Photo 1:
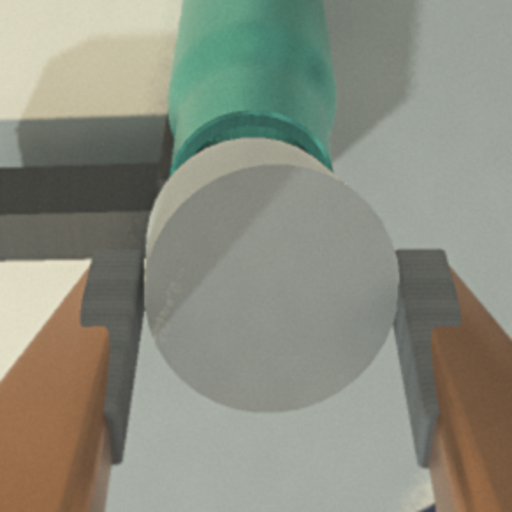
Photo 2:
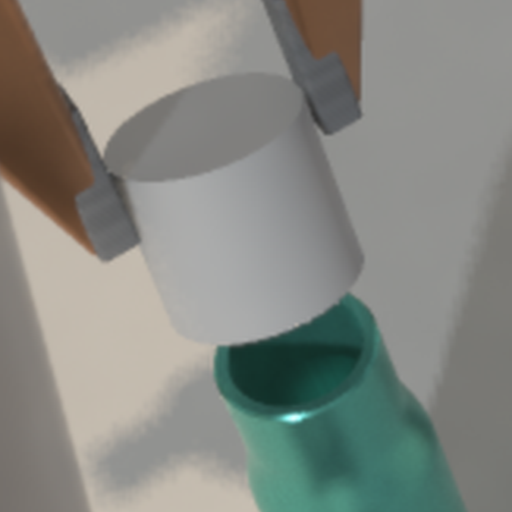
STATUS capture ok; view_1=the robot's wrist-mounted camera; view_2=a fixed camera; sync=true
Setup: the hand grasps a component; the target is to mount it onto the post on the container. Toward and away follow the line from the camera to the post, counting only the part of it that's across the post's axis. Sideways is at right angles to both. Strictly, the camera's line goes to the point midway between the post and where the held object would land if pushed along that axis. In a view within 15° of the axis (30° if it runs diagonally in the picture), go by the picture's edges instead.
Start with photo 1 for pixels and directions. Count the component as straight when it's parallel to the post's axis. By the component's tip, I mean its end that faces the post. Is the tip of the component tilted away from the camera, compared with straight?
Yes

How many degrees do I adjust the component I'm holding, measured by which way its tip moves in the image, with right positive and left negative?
5°

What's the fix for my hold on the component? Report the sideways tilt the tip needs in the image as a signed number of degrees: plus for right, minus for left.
5°
